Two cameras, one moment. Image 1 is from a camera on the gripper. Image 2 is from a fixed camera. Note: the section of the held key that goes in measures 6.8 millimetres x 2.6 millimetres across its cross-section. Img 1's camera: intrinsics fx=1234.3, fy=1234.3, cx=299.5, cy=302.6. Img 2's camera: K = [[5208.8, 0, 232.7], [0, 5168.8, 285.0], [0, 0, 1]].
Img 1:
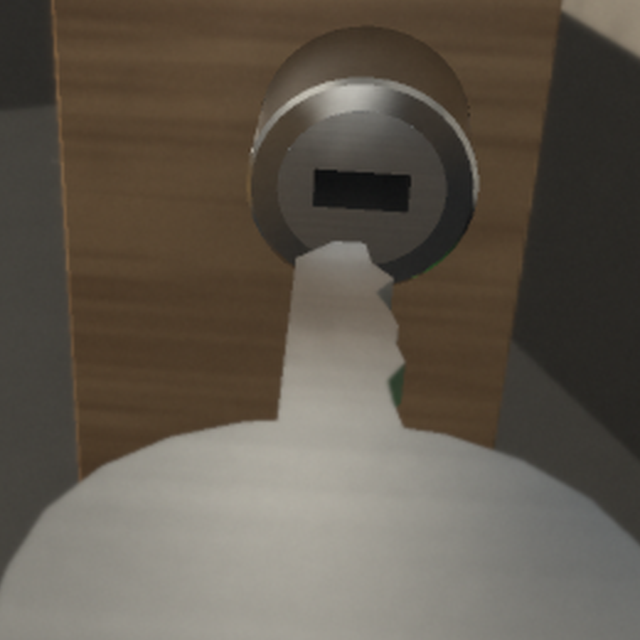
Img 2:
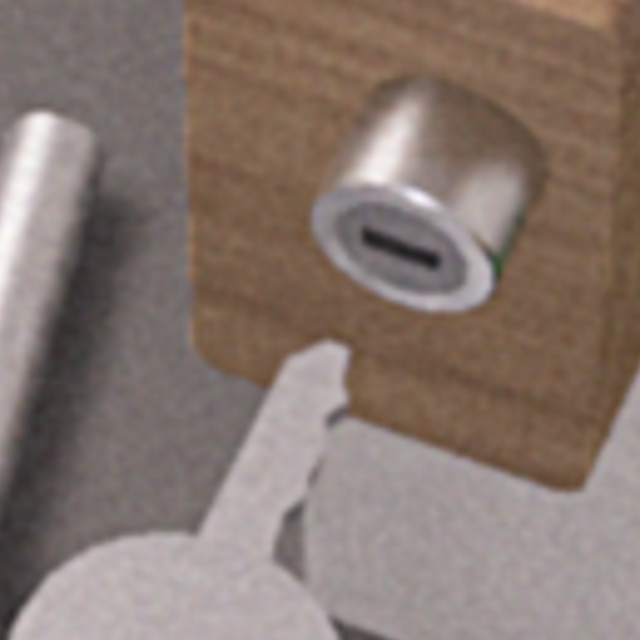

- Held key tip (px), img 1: [348, 260]
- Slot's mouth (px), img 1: [361, 190]
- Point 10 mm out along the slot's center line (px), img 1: [358, 252]
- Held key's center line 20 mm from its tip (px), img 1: [344, 422]
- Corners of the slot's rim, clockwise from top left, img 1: [314, 168], [411, 175], [407, 212], [312, 206]
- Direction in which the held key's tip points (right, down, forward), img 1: [0.05, -0.45, 0.89]
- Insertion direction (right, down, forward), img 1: [0.06, -0.50, 0.86]
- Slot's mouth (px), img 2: [401, 249]
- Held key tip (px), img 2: [337, 354]
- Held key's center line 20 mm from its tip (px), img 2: [248, 533]
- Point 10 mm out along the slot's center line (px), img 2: [356, 337]
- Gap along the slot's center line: 12.6 mm
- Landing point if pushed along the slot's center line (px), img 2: [394, 242]
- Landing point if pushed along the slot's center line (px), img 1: [353, 181]
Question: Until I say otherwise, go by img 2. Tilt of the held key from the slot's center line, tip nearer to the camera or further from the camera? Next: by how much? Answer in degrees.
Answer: 3 deg further
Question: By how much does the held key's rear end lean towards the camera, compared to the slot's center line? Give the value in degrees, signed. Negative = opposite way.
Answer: 3
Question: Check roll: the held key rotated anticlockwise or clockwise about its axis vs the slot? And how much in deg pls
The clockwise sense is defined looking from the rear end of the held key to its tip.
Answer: 0 deg
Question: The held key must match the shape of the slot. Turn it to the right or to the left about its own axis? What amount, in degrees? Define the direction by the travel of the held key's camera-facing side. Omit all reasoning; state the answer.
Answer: 0 deg
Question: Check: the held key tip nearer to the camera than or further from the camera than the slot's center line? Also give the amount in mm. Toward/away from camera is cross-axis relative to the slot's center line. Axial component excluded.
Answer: 0.5 mm nearer
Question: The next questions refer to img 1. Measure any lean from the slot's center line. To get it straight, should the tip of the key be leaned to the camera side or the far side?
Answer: Lean it 3° to the camera side.
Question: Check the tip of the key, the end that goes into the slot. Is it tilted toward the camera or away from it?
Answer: Away from it
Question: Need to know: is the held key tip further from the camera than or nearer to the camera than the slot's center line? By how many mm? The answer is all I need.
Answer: 0.7 mm nearer
